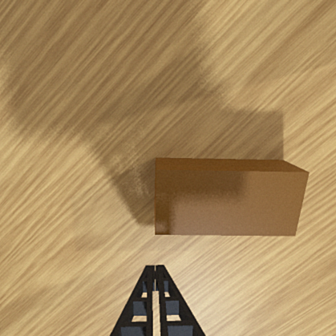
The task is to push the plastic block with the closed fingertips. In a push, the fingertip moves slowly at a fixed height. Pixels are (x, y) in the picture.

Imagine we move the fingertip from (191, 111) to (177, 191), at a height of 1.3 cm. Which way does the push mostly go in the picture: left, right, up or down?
down

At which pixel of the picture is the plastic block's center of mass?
(222, 195)

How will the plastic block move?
It slides, and turns counterclockwise by about 25° (seen from above).
